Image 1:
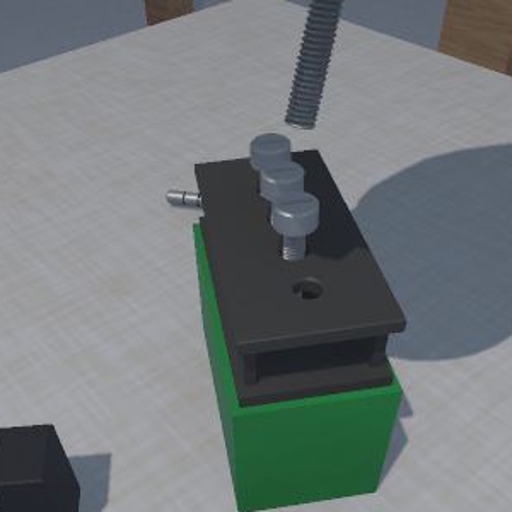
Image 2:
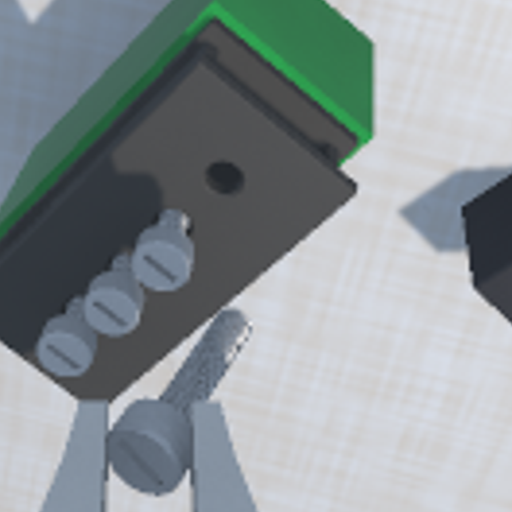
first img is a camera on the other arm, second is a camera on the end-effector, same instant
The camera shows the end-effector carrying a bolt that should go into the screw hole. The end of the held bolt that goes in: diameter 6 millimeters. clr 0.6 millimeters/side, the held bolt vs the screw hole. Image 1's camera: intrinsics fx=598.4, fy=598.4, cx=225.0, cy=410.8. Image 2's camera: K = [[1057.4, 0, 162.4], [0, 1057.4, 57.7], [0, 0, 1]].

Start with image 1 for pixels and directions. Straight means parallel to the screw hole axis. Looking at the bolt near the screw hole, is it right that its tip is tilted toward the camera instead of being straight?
Yes
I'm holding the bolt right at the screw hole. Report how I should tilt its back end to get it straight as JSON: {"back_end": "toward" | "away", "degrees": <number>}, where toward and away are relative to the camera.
{"back_end": "toward", "degrees": 12}
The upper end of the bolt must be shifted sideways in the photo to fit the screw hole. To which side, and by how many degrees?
Left, 11°
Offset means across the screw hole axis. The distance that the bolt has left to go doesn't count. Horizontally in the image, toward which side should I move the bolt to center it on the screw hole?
The right.
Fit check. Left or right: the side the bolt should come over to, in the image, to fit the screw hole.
Right
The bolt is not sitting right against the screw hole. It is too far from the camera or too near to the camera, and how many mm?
Too near to the camera, by 6 mm.
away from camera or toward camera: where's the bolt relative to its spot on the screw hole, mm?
toward camera, 6 mm
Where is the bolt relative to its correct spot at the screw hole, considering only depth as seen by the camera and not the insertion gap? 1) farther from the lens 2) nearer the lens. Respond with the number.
2
